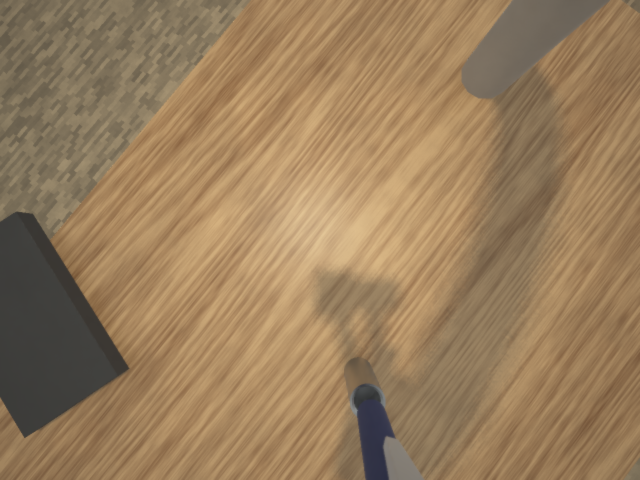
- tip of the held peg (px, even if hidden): [371, 413]
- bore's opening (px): [367, 401]
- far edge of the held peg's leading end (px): [375, 426]
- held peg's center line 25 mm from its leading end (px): [375, 431]
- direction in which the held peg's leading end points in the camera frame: [0.07, 0.15, 0.99]
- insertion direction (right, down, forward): [0.00, 0.05, 1.00]
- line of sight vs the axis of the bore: 28°
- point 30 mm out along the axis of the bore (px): [374, 424]
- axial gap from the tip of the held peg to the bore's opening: 17.1 mm
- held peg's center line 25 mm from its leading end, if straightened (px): [378, 435]
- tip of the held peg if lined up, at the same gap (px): [371, 413]
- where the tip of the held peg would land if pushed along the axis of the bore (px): [367, 401]

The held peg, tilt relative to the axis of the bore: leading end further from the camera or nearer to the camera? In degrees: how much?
7° further

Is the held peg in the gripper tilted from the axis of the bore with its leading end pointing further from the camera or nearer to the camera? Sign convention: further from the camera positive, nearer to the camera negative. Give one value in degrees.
7
